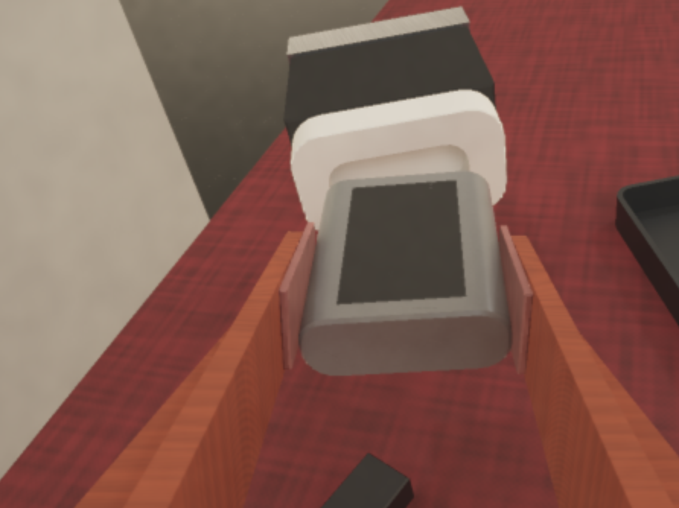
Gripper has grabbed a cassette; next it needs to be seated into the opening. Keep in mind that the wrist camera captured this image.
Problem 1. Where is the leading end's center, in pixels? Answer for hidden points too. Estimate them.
[407, 200]
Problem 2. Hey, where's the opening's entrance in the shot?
[399, 178]
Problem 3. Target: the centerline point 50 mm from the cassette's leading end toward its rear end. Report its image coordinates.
[405, 330]
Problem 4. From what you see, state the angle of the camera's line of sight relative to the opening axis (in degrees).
33°
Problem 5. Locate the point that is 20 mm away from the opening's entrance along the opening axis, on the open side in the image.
[405, 212]
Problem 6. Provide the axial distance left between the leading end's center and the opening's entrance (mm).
32.6 mm
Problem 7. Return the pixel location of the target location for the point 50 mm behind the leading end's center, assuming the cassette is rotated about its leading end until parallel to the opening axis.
[429, 326]
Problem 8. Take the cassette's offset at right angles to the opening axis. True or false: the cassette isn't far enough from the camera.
True
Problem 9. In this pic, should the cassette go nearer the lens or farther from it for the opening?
Farther
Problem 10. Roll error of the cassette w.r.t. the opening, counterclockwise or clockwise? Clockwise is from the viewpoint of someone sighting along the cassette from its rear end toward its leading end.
clockwise
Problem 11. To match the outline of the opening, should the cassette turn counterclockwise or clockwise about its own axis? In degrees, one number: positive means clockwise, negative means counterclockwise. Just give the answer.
-3
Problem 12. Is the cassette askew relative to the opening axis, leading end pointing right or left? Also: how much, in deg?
right, 6°
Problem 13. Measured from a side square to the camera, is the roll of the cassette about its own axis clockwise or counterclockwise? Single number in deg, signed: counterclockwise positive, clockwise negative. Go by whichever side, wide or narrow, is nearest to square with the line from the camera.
6
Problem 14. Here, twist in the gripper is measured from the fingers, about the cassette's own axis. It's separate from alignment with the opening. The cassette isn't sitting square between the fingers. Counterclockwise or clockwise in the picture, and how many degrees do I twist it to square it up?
Clockwise, 6°
